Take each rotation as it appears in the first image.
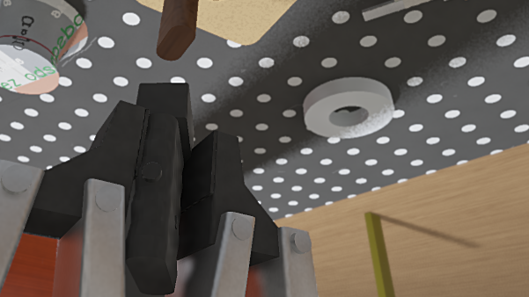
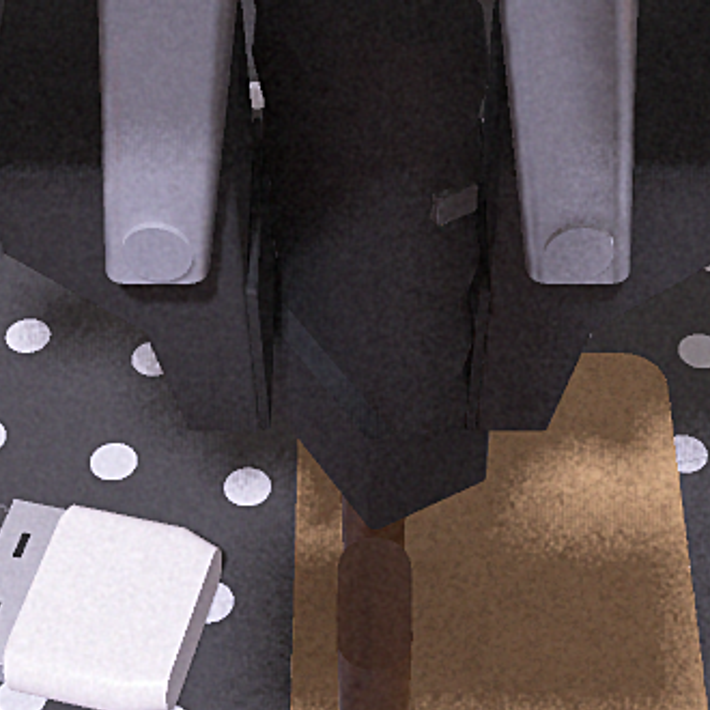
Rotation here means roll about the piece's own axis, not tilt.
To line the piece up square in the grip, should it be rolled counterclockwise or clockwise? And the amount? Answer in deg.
clockwise, 30.6°
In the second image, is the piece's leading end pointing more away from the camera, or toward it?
away
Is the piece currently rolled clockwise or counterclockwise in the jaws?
counterclockwise
